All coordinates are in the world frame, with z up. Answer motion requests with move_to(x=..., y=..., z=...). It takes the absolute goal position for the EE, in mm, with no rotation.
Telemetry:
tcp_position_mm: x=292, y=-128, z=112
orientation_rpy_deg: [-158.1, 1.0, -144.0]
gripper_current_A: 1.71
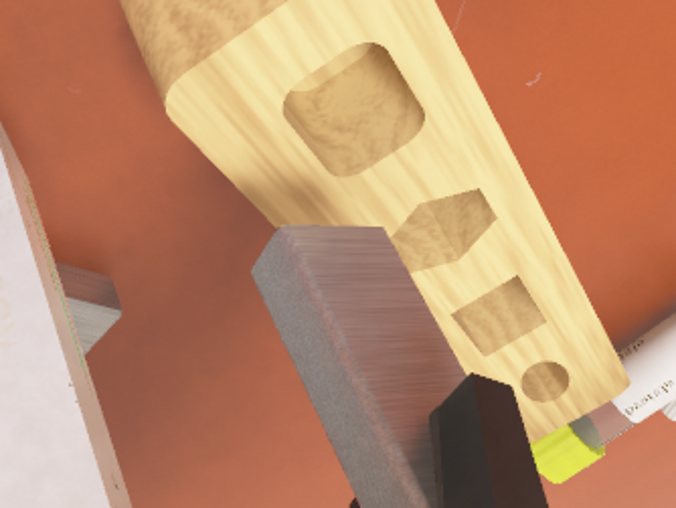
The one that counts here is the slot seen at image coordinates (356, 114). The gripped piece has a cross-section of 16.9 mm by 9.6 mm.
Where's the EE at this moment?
x=292, y=-128, z=112
